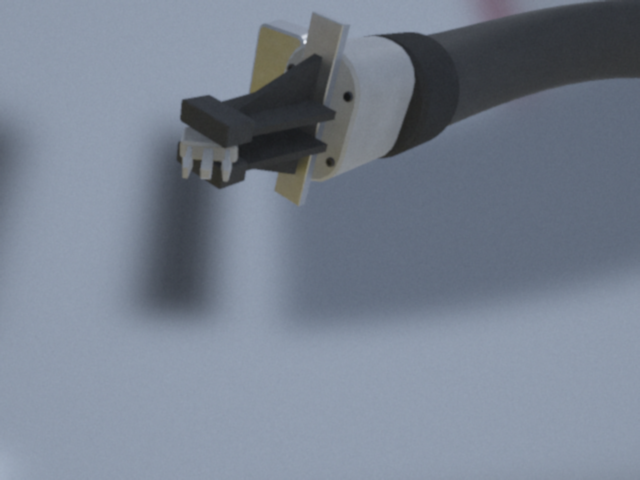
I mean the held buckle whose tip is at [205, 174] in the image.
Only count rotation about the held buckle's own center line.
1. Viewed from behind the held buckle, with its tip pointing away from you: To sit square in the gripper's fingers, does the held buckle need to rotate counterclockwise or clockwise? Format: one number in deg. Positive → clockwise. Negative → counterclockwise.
-4.9
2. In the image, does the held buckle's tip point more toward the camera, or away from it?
Toward
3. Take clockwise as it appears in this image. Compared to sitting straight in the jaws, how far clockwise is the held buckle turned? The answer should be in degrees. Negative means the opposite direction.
-4.9
